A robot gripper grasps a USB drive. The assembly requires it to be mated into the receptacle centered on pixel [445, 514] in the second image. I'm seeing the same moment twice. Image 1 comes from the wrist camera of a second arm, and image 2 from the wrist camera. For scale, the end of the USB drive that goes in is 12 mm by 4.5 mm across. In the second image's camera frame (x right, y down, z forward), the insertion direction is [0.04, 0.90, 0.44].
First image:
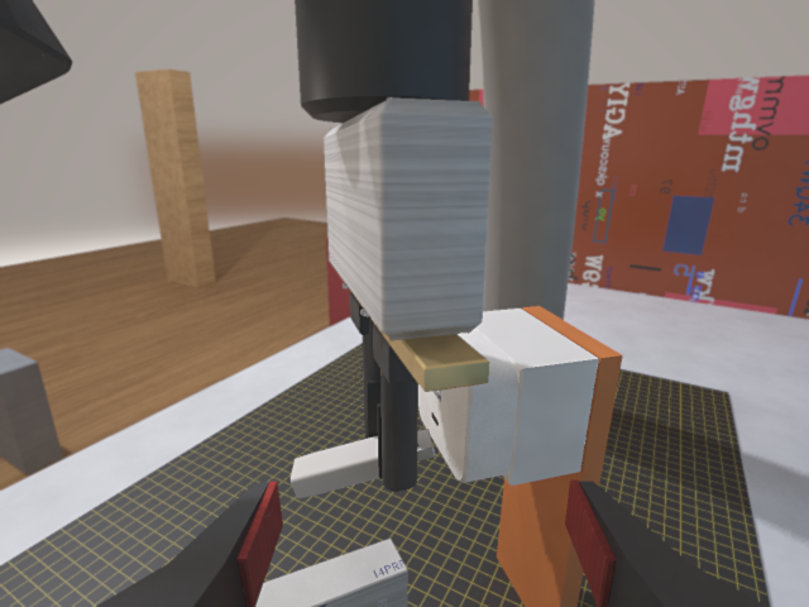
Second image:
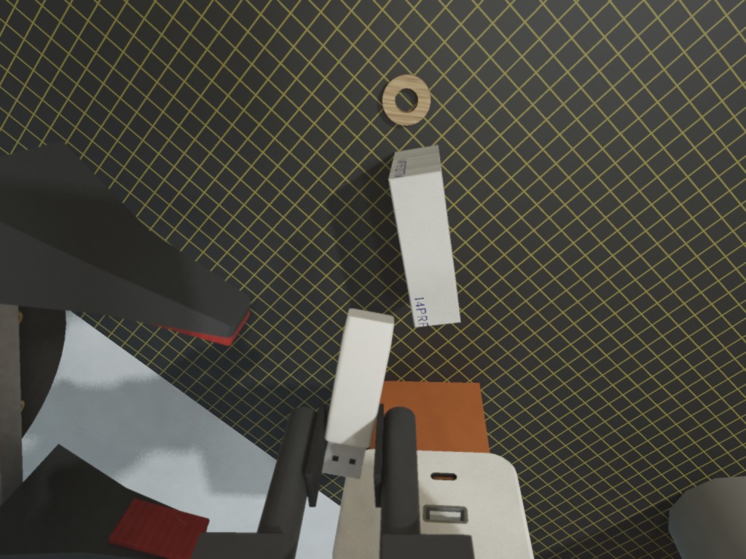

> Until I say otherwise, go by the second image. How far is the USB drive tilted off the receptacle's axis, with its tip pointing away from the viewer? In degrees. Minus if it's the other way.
-14
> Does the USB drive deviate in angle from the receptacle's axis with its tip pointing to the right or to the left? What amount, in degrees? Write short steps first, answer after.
Tip at (341, 472)
50 mm back along its center line: (370, 321)
If it were straight, that would be at (328, 336)
The difference has a component of 39.0 px to the right
At about 3.55 px/mm, that's 39.0 / 3.55 = 11.0 mm
Its rear end leans asin(11.0 / 50) = 13° that way, so its tip points to the left
=> left, 13°
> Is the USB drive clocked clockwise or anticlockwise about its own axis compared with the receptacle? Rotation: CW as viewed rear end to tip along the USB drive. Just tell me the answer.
anticlockwise
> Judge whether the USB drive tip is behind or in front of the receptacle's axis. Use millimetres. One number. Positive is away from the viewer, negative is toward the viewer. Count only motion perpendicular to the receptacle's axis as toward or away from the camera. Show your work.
The second image: tip at (341, 472), receptacle at (445, 514)
The first image: tip at (431, 442), receptacle at (436, 389)
Let g be the gap along the axis, d the offset away from the second image's camera, and s the offset to the right in the second image
s ≈ -32.0 mm
In the second image it looks 9.1 mm out along the axis: 0.64 g + 0.76 d + 0.11 s = 9.1
In the first image it looks 4.3 mm out along the axis: 0.95 g + 0.14 d + 0.28 s = 4.3
Solving: g = 13.1 mm, d = 5.5 mm
=> 5.5
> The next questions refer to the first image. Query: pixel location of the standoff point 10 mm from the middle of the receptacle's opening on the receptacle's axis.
(414, 392)
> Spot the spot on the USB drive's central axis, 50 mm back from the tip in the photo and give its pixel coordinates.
(300, 477)
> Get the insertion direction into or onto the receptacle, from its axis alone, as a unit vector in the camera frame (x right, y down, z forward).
[0.96, -0.08, 0.27]
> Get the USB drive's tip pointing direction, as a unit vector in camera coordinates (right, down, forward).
[0.97, -0.26, -0.01]
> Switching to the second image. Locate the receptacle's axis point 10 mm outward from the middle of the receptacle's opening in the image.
(445, 491)
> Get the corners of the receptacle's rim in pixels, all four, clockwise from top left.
(425, 506), (464, 508), (465, 521), (425, 519)
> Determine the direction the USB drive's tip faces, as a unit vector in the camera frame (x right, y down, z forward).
[-0.18, 0.96, 0.20]
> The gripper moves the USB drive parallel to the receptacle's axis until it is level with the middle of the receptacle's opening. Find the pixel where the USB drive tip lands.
(344, 502)
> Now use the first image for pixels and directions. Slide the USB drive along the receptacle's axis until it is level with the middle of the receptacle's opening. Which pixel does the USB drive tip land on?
(465, 436)
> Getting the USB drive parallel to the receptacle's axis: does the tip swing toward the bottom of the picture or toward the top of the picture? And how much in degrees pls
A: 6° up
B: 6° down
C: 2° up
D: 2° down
B
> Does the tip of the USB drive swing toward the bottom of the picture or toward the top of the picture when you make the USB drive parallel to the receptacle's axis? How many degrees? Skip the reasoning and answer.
down, 6°
